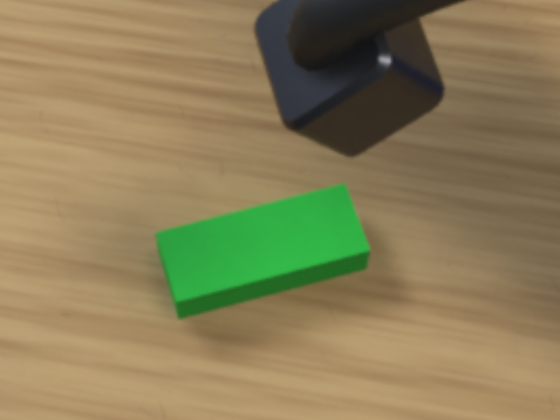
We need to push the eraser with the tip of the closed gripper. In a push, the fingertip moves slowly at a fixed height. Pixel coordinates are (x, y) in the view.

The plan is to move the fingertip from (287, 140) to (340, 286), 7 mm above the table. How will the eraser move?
It slides, and turns clockwise by about 60° (seen from above).
